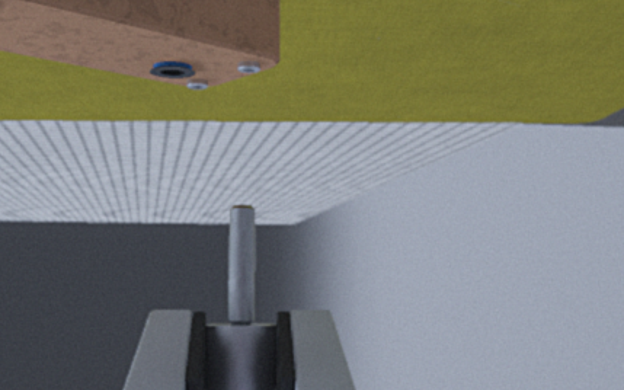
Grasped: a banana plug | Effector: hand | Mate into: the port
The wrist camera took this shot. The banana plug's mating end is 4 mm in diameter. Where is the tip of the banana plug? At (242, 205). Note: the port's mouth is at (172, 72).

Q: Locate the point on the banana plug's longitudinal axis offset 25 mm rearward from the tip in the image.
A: (240, 373)
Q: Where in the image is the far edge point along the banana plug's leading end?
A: (242, 206)
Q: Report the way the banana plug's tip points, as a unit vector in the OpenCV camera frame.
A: [0.00, -0.97, 0.22]
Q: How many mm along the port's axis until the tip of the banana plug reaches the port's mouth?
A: 25 mm
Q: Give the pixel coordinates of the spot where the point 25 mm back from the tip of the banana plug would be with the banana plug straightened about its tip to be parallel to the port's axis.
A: (240, 373)
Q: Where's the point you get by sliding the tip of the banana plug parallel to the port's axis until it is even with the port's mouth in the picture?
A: (244, 51)
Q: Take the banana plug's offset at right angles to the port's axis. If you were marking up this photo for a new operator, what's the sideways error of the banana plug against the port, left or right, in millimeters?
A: Right, 12 mm
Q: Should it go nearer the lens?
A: No
